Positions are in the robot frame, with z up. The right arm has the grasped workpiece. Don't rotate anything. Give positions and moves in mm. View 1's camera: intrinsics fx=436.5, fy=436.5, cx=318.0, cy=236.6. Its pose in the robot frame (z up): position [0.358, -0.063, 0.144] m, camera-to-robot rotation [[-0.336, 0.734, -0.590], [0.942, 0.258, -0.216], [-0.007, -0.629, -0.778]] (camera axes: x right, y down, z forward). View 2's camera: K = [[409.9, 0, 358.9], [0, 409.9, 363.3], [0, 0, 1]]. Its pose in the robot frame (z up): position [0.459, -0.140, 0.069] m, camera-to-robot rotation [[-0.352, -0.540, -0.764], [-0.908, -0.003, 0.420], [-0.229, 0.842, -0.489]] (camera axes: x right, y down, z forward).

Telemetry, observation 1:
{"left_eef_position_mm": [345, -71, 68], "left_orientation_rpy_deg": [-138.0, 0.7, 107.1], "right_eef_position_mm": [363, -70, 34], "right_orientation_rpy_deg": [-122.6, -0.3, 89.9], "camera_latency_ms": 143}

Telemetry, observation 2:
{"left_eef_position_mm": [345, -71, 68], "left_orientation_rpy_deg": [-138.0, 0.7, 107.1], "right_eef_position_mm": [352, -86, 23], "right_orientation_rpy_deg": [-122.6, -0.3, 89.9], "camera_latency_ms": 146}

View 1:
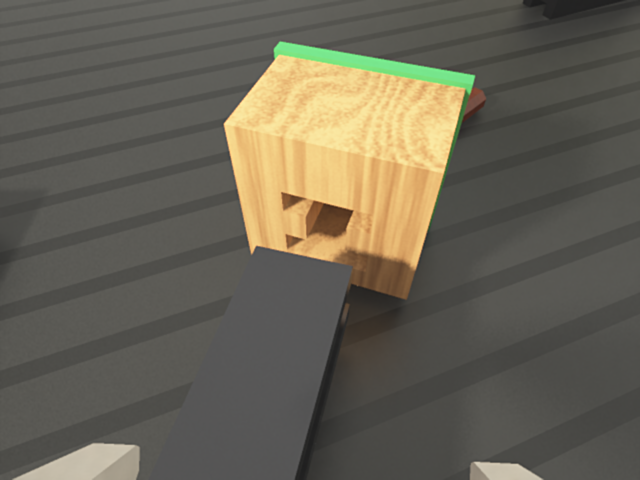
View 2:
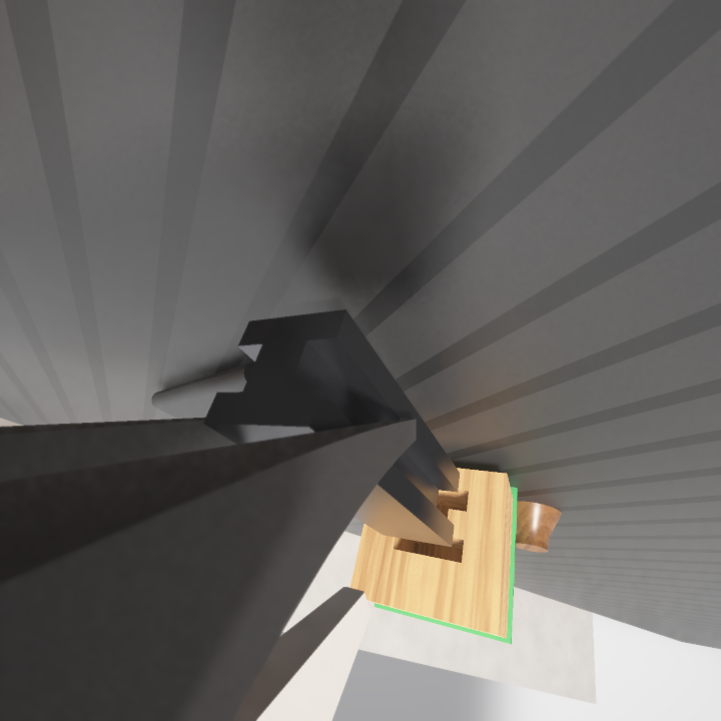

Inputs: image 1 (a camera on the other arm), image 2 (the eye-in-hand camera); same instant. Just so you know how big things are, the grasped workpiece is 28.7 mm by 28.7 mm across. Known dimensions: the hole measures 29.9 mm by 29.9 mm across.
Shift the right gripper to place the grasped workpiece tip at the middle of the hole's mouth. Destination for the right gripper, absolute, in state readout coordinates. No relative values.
[333, -86, 25]
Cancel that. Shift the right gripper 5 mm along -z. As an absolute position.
[352, -86, 18]
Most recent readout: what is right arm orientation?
[-122.6, -0.3, 89.9]
